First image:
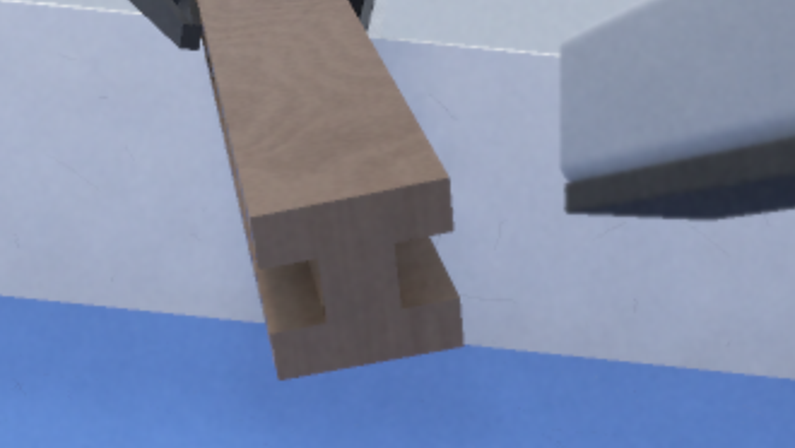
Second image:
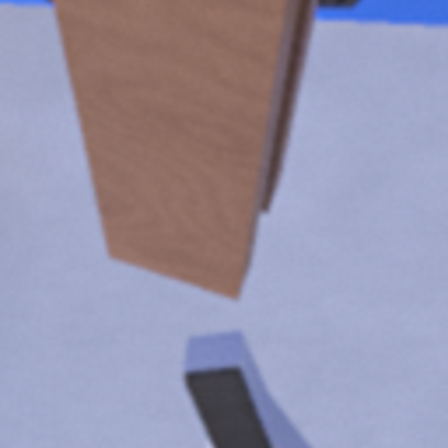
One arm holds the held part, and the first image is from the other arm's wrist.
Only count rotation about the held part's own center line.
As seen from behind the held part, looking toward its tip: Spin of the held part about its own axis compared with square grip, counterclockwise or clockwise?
clockwise

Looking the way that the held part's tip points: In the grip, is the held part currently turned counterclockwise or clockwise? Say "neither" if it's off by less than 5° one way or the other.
clockwise

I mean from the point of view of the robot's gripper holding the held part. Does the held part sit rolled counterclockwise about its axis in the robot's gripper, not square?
no
